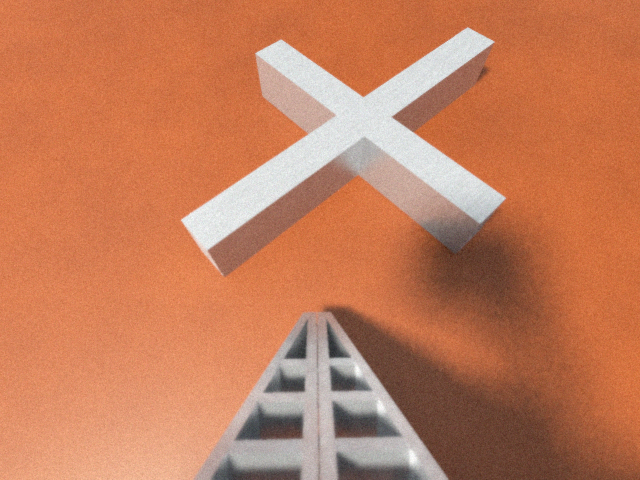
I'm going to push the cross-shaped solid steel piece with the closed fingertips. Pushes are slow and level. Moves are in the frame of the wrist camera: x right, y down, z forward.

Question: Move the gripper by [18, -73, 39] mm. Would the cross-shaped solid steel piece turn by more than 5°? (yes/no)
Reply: no
